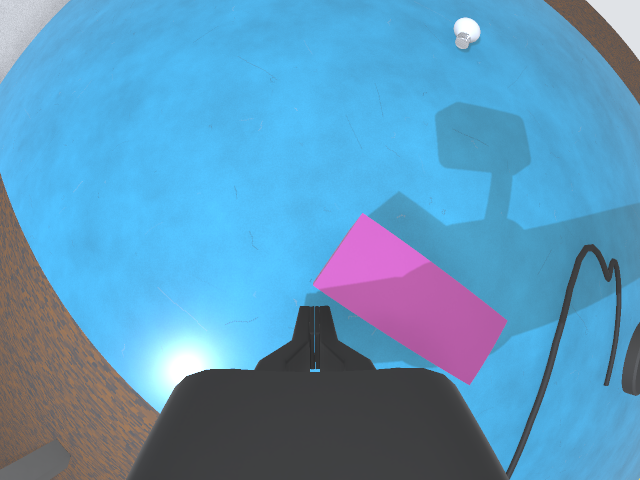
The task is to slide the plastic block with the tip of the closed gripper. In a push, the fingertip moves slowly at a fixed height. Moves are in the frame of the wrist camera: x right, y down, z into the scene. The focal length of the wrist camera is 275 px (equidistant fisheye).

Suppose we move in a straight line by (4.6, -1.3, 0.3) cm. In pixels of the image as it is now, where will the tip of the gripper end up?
(400, 296)

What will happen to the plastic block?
It slides, and turns clockwise by about 25° (seen from above).

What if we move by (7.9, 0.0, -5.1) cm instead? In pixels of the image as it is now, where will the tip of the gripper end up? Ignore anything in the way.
(509, 346)

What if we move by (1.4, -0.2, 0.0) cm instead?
(342, 320)
